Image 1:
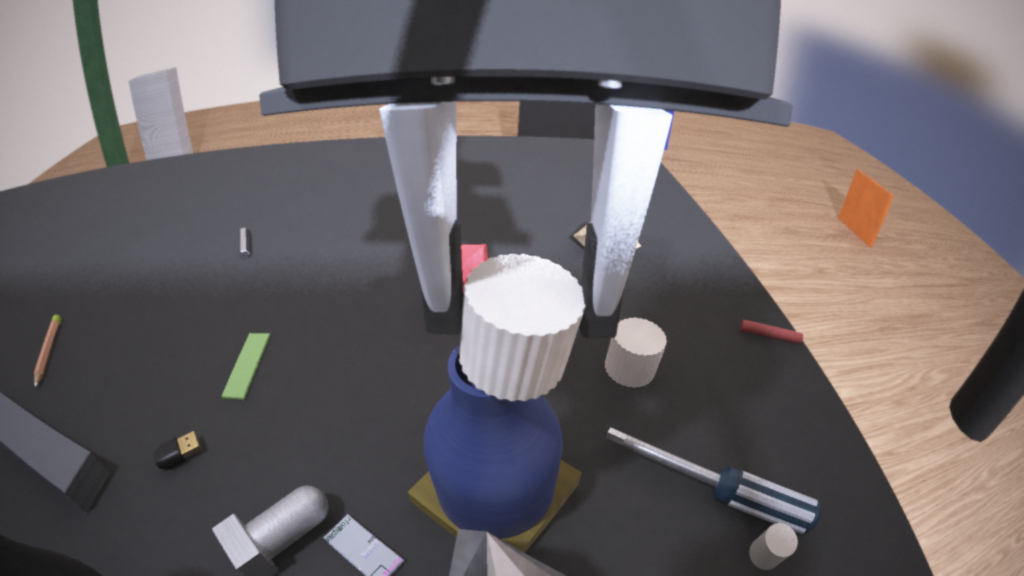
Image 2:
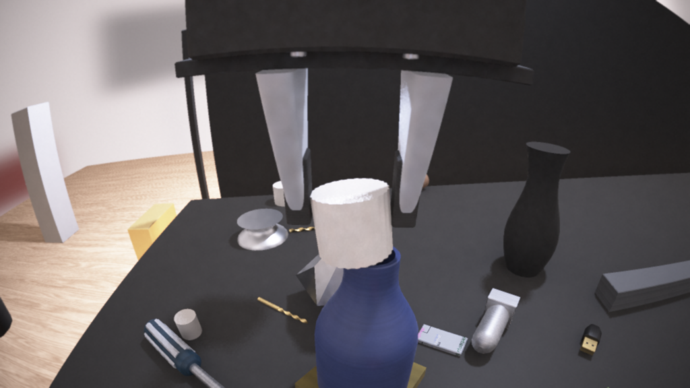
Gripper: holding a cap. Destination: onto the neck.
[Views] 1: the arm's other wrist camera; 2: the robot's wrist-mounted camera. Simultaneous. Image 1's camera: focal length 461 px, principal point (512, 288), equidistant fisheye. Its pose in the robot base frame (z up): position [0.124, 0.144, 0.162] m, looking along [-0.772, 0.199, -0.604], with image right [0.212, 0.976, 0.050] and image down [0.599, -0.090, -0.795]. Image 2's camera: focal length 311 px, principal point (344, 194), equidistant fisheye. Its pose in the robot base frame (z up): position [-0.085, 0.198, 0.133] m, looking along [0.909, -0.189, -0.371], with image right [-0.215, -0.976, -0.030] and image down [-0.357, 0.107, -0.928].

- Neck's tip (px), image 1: (488, 362)
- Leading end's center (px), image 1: (512, 357)
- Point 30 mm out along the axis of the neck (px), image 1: (485, 289)
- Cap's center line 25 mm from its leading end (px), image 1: (524, 297)
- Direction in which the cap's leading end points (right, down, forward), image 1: [-0.13, 0.75, 0.65]
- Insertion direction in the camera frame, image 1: [0.00, 0.76, 0.65]
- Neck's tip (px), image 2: (372, 253)
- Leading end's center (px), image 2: (355, 249)
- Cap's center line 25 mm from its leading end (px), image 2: (350, 195)
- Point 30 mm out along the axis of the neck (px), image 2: (375, 188)
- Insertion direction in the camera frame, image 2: [-0.01, 0.95, 0.32]
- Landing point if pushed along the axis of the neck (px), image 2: (355, 253)
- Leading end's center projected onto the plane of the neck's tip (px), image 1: (512, 362)
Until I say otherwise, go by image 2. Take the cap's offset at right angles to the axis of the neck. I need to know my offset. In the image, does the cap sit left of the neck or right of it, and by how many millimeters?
Left of it, 7 mm
